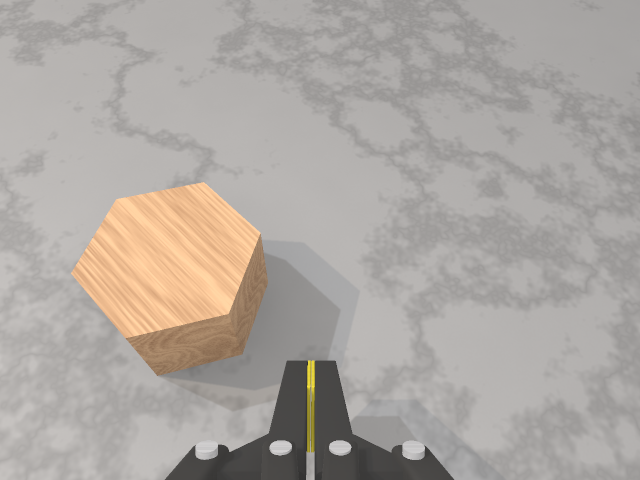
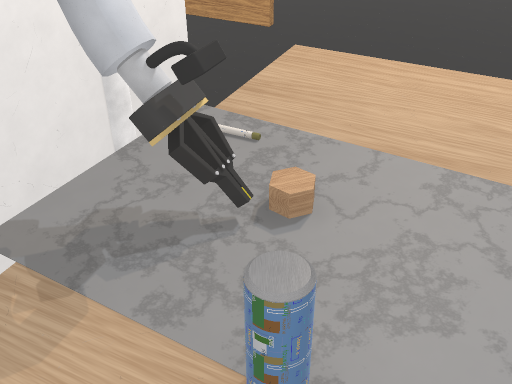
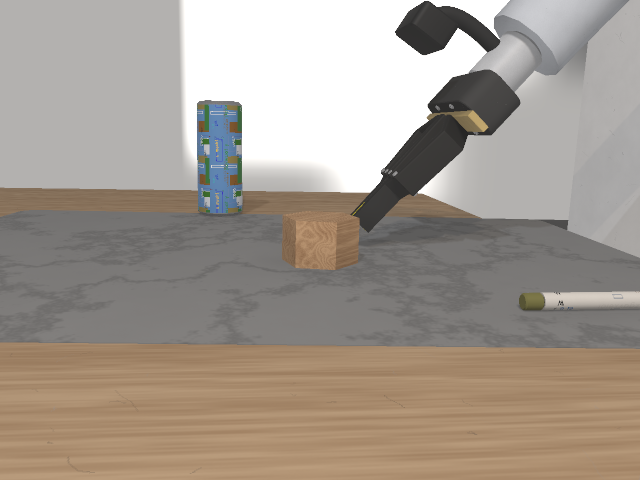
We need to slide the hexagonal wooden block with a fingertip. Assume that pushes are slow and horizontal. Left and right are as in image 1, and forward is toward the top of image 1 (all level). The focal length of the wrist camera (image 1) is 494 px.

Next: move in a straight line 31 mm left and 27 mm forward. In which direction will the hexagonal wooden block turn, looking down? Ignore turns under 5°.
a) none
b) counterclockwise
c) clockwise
a

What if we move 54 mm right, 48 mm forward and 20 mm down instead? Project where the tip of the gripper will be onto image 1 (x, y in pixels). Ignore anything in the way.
[446, 283]

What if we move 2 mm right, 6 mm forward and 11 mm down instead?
[318, 382]

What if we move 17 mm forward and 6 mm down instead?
[311, 346]

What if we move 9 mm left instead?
[283, 391]

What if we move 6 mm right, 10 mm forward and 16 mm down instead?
[328, 373]

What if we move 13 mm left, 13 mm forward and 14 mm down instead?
[273, 364]

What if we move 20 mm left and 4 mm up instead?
[244, 385]
